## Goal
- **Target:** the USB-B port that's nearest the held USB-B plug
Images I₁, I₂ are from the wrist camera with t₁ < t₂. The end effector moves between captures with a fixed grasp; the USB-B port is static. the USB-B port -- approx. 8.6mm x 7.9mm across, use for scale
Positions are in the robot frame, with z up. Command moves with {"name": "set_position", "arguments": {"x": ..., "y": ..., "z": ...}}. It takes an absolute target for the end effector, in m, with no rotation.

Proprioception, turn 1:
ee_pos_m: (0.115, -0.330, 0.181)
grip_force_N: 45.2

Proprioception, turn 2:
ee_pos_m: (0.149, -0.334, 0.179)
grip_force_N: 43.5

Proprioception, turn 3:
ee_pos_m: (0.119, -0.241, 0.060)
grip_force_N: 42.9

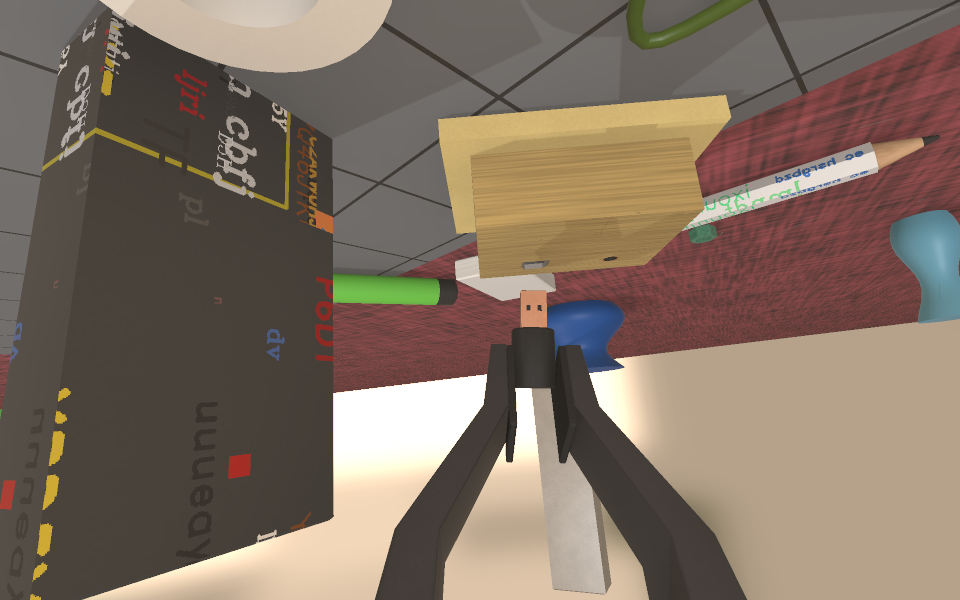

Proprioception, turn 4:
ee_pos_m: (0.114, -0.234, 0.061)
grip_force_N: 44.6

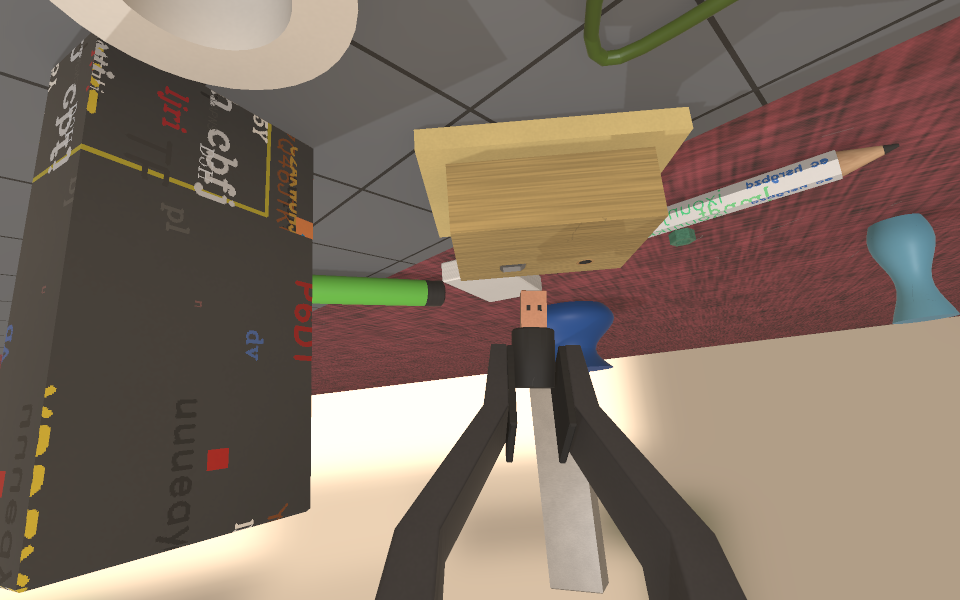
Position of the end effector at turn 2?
(0.149, -0.334, 0.179)
